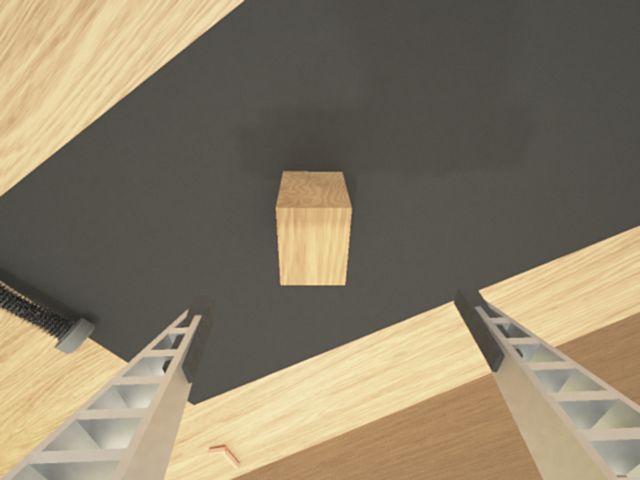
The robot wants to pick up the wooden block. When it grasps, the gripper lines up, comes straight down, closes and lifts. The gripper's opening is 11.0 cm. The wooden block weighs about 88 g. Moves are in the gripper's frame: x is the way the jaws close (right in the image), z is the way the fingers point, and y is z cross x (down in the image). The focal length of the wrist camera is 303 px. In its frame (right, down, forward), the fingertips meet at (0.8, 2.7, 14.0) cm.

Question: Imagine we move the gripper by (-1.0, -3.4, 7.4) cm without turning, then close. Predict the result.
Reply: The fingers miss it, and close on air.
